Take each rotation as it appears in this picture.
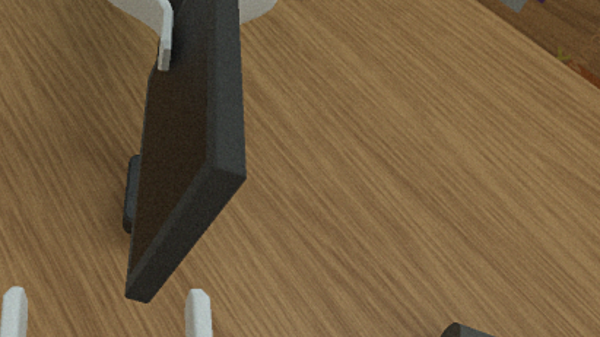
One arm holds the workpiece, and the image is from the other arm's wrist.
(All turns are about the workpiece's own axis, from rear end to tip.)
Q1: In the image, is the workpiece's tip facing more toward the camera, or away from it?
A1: Toward
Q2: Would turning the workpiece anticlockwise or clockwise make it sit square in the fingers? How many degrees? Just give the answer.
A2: Anticlockwise, 17°
